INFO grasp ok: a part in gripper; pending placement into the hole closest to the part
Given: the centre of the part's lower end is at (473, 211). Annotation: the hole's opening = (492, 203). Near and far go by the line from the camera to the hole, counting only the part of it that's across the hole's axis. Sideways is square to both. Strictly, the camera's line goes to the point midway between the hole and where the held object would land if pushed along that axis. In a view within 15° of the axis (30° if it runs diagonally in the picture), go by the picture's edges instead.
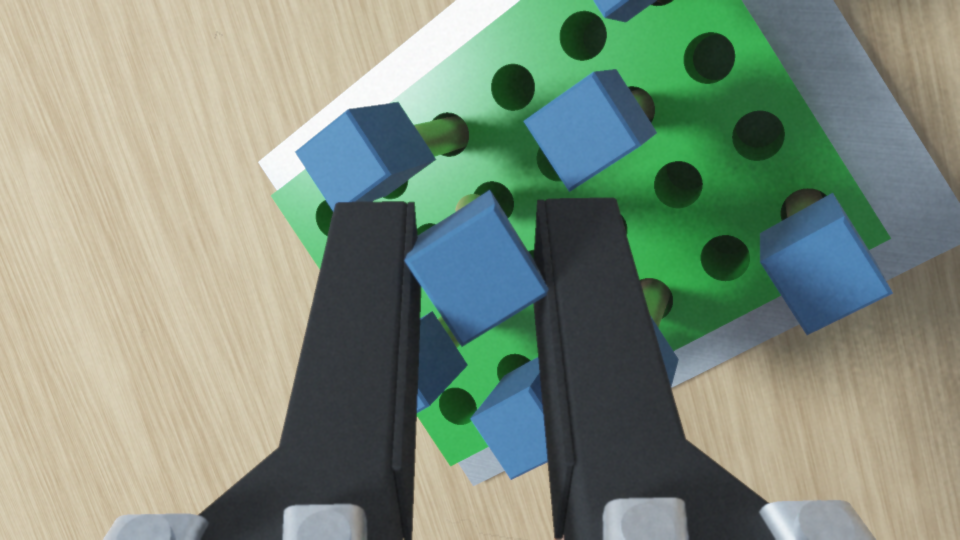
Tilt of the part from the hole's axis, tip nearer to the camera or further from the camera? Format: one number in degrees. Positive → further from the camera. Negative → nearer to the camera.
19

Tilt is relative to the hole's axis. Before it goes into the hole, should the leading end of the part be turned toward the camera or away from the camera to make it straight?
toward

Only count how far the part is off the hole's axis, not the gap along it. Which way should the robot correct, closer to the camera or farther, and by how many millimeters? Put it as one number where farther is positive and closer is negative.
-0.8 mm
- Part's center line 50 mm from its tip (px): (475, 249)
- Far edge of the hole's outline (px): (474, 213)
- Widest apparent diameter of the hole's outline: 44 px
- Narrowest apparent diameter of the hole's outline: 41 px
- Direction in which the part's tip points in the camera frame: [-0.01, -0.18, 0.98]
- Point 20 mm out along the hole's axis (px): (460, 221)
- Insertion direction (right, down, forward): [0.32, -0.25, 0.91]
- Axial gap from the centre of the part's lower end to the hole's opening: 10.0 mm
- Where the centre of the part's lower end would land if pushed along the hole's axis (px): (488, 202)
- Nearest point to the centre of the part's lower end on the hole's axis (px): (477, 211)
